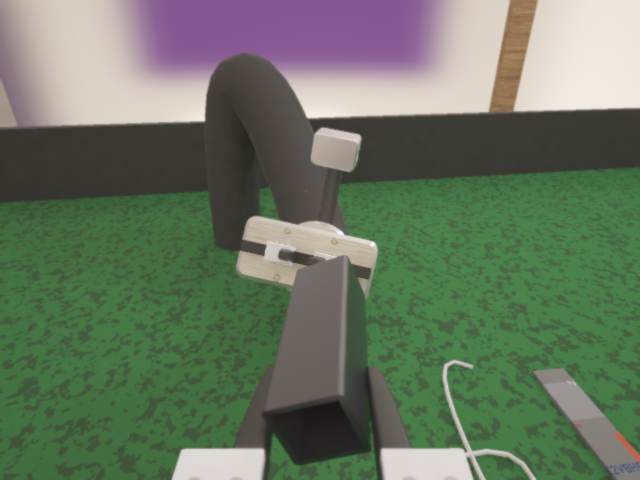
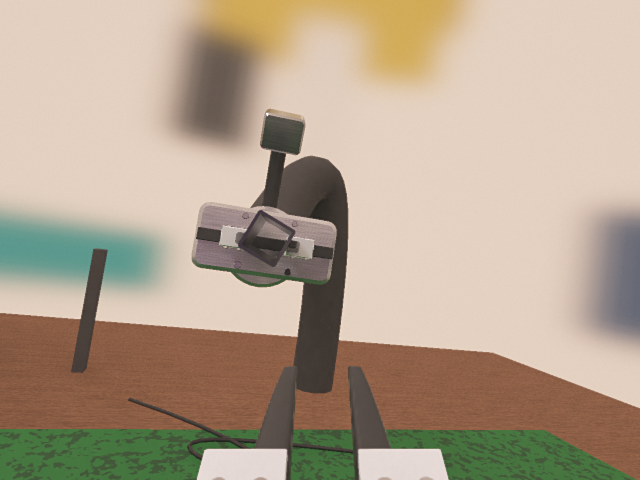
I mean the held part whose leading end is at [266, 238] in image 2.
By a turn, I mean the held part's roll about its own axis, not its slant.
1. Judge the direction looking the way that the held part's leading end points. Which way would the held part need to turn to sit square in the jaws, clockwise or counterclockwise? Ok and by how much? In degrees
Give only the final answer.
Clockwise, 22 degrees
